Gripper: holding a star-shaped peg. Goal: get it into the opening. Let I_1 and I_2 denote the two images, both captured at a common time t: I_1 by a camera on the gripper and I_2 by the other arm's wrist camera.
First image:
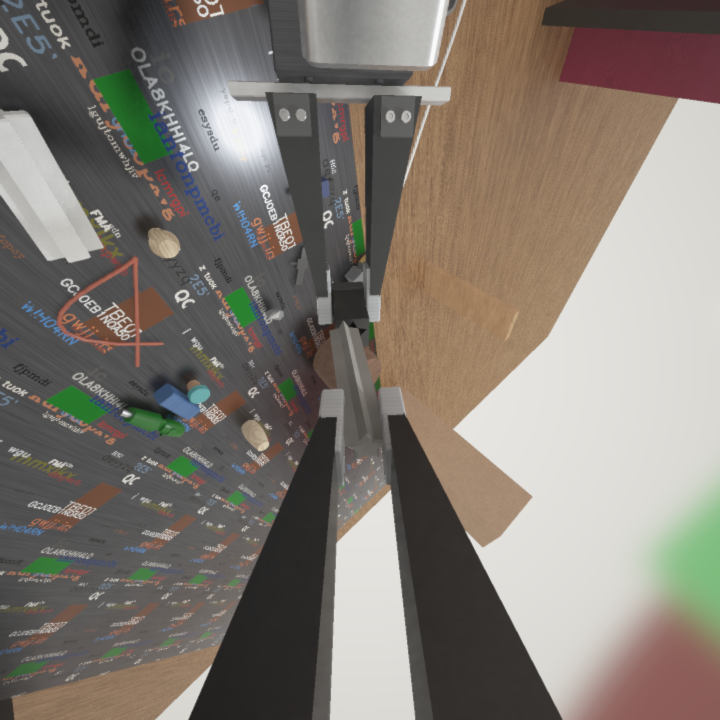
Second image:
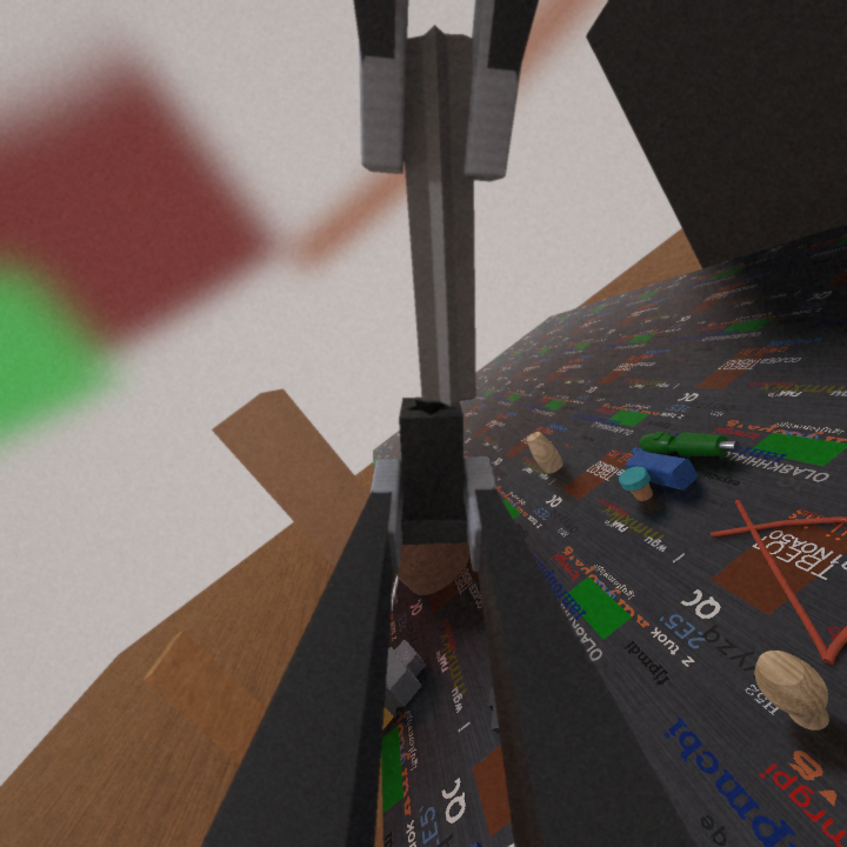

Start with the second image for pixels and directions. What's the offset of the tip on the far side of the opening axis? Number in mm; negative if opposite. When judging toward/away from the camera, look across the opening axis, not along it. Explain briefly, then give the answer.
The second image: tip at (448, 398), opening at (430, 406)
The first image: tip at (343, 332), opening at (352, 333)
Let g be the gap along the axis, d the offset away from the second image's camera, and s the offset to the right in the second image
s ≈ 6.1 mm
In the second image it looks 2.3 mm out along the axis: 0.95 g + 0.32 d - 0.01 s = 2.3
In the first image it looks -1.6 mm out along the axis: 0.57 g + 0.81 d - 0.14 s = -1.6
Solving: g = 3.7 mm, d = -3.5 mm
=> -3.5

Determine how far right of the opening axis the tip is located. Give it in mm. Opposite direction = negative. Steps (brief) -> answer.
Tip at (448, 398), opening at (430, 406)
Gap along the axis ≈ 3.8 mm
Pushed straight in, it lands at (448, 409)
Its miss has a component of 17.8 px right
Scale that way ≈ 2.94 px/mm
Offset = 17.8 / 2.94 = 6.1 mm
=> 6.1

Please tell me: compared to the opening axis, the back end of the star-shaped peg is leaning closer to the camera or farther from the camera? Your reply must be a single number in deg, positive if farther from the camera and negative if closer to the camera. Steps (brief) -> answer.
If it were straight, the star-shaped peg would be seen about 72° from end-on
It's seen about 70° from end-on
Its back end leans 72 - 70 = 2° closer to the camera, so its tip points farther from the camera
=> -2

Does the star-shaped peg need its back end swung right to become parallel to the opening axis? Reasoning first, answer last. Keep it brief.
Tip at (448, 398)
50 mm back along its center line: (441, 228)
If it were straight, that would be at (446, 228)
The difference has a component of 5.3 px left
At about 3.59 px/mm, that's 5.3 / 3.59 = 1.5 mm
Its back end leans asin(1.5 / 50) = 2° that way, so its tip points right
=> yes
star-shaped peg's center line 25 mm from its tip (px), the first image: (348, 356)
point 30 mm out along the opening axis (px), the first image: (358, 363)
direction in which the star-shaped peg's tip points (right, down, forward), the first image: [-0.15, -0.61, 0.78]
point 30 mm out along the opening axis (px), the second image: (427, 315)
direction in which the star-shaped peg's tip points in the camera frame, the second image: [0.06, 0.91, 0.41]
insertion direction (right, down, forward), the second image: [0.03, 0.92, 0.38]
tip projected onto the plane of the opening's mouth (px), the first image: (343, 329)
